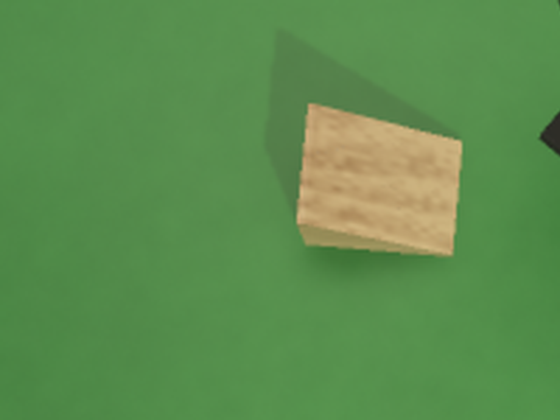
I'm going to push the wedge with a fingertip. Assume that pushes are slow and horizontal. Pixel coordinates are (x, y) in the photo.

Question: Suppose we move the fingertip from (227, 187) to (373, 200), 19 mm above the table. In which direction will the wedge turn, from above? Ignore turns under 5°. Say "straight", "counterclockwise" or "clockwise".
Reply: counterclockwise

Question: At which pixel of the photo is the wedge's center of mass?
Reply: (362, 184)

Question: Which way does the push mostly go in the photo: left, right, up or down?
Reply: right
